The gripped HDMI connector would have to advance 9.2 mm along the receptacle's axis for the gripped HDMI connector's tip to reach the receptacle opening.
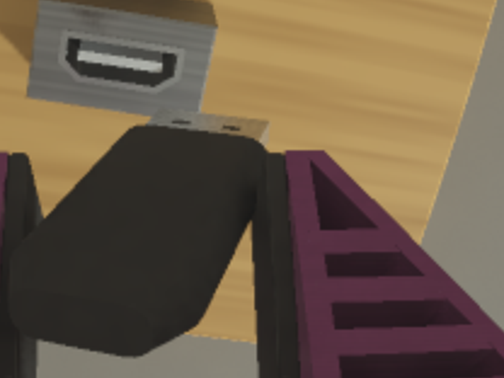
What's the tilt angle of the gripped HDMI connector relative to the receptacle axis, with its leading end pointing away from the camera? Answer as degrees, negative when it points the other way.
3
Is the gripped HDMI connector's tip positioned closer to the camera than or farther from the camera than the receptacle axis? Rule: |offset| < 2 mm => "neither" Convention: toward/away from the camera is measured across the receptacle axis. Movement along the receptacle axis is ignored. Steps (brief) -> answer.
Leading end at (214, 130), receptacle at (120, 63)
Gap along the axis ≈ 9.2 mm
Pushed straight in, it lands at (209, 102)
Its miss has a component of 44.3 px farther from the camera
Scale that way ≈ 7.06 px/mm
Offset = 44.3 / 7.06 = 6.3 mm
So: Farther
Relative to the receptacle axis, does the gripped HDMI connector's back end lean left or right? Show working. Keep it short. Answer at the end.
Leading end at (214, 130)
30 mm back along its center line: (138, 238)
If it were straight, that would be at (235, 256)
The difference has a component of 95.4 px left
At about 10.46 px/mm, that's 95.4 / 10.46 = 9.1 mm
Its back end leans asin(9.1 / 30) = 18° that way, so its leading end points right
So: Left
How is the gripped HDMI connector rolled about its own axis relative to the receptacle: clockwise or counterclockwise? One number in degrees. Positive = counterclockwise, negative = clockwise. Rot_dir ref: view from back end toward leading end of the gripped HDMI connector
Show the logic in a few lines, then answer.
Across its leading end, its midline runs from (160, 124) to (269, 137)
Matched to the receptacle, that would run from (161, 115) to (268, 145)
So it's rolled about 10° counterclockwise
So: 10
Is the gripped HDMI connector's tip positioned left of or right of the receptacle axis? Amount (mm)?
11.5 mm right
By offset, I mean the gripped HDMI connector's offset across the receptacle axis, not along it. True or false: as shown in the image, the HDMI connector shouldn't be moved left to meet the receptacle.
False
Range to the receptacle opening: 12.1 cm
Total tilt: 18°
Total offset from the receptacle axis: 13.1 mm
